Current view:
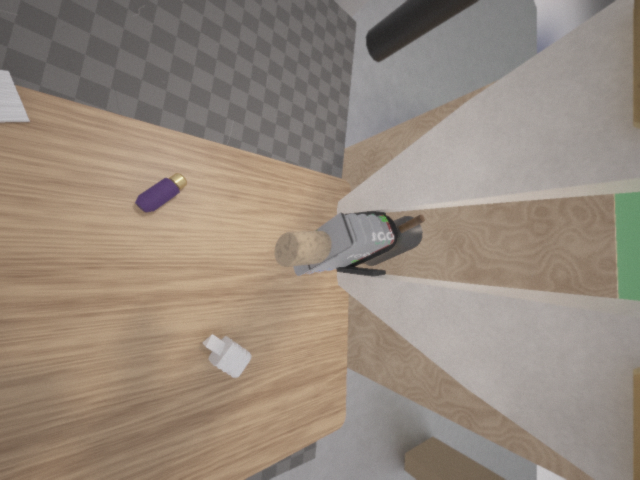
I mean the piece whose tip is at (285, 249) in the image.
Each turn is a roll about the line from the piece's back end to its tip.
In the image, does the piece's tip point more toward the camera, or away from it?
Toward

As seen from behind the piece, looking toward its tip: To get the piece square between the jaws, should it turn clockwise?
No

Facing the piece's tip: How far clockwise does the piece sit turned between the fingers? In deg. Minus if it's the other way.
-24

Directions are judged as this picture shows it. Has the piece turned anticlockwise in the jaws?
Yes
